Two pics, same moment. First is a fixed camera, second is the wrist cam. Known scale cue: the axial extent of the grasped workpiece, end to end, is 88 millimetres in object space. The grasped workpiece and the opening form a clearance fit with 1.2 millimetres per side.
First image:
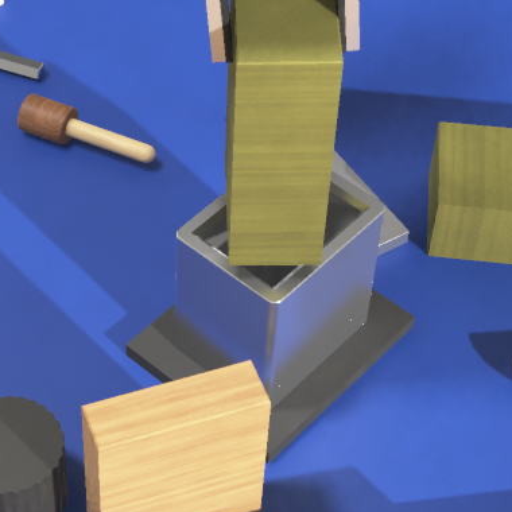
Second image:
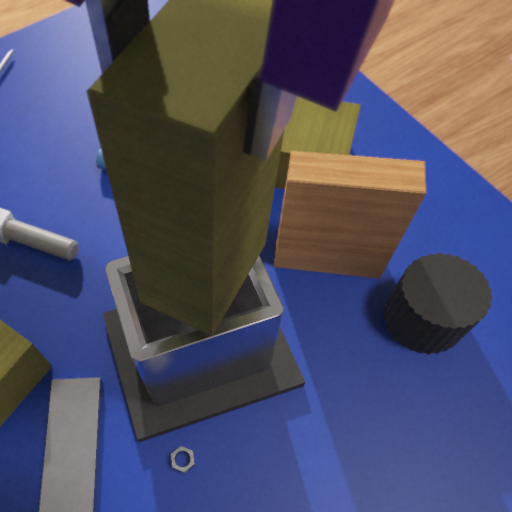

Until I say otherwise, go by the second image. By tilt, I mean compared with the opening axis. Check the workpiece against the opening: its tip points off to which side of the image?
Left

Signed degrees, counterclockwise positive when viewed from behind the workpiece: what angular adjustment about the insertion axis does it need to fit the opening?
-43

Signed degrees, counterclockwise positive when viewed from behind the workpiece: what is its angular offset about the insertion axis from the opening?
+43

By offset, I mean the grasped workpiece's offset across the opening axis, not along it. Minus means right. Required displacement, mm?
5.3 mm

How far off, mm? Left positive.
-5.3 mm

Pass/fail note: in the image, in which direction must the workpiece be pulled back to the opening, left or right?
Left

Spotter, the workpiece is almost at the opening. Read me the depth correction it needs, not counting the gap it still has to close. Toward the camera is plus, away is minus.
+1.1 mm
